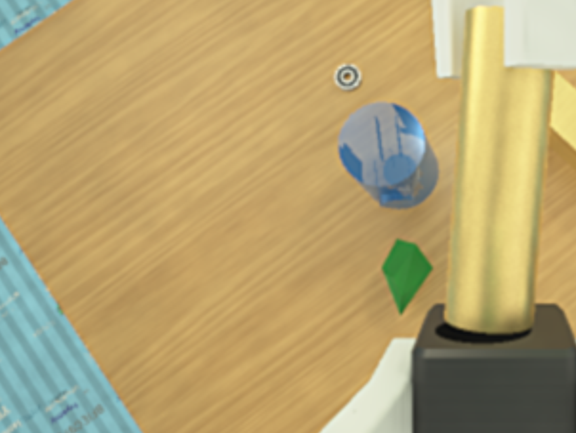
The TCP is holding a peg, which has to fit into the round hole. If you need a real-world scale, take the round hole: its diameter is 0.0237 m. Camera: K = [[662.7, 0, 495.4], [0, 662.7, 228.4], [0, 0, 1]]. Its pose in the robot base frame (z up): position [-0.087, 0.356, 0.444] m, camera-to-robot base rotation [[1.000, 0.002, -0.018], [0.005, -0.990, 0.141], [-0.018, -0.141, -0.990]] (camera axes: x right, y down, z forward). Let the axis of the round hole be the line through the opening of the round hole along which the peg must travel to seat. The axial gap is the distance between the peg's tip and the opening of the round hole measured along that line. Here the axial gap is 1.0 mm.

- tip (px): (489,319)
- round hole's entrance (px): (483,329)
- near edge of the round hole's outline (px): (482,344)
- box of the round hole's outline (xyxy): [434, 317, 531, 344]
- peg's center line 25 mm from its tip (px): (496,221)
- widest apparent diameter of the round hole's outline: 97 px
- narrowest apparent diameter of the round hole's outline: 27 px
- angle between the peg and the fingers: 5 degrees
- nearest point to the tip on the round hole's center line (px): (483,325)
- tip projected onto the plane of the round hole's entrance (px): (489,323)
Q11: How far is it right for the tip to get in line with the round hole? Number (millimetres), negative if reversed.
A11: -1
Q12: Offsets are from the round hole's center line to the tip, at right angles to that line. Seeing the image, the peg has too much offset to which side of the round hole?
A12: The right
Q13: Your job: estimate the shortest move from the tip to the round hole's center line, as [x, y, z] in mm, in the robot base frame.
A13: [-1.3, -1.5, 5.4]
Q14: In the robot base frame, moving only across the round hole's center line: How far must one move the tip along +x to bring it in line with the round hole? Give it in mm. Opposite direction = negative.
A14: -1
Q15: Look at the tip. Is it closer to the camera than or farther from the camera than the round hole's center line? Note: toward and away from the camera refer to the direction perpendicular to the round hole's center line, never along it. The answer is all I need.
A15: farther
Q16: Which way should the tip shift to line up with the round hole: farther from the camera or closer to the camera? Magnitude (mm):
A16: 6 mm closer
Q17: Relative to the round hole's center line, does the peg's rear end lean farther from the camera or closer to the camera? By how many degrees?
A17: 1 degree closer
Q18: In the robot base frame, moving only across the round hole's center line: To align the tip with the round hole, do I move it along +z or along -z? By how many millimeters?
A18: 5 mm +z
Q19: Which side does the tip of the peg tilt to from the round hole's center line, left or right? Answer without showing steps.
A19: left
